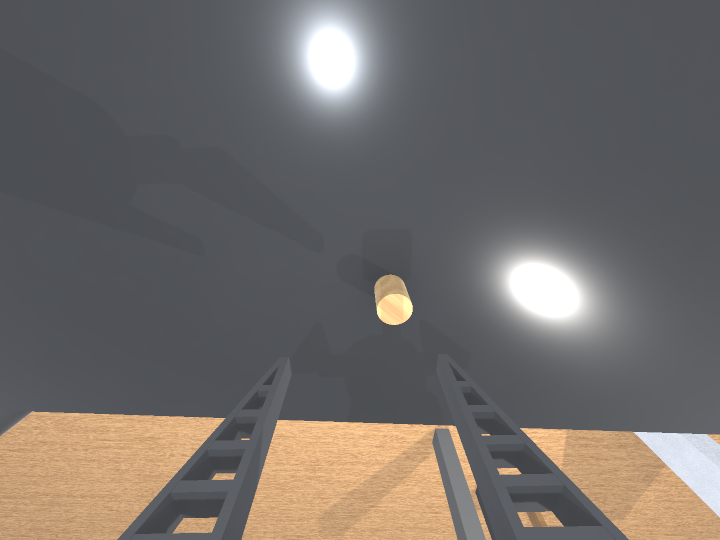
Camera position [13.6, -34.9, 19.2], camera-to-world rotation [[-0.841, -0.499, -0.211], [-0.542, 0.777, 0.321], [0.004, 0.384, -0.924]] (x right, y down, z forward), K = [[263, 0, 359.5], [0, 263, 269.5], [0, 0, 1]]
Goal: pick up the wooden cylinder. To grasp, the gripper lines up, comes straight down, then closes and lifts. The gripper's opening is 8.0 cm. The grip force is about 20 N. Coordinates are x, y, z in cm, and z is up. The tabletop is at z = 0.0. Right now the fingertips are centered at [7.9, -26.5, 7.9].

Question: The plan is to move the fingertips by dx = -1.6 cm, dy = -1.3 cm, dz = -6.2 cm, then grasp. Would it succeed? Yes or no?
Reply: Yes
